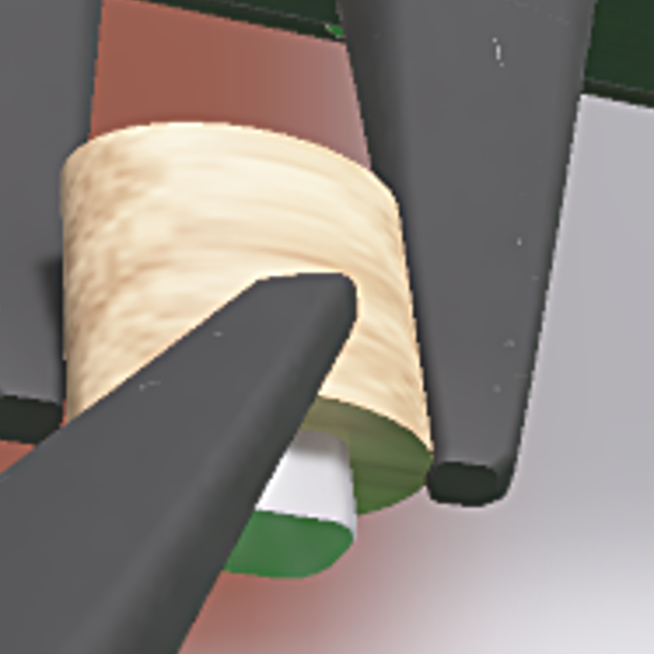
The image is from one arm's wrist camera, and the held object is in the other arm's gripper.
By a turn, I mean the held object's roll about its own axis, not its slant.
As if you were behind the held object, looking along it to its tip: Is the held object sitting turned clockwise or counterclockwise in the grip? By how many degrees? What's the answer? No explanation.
counterclockwise, 13.5°
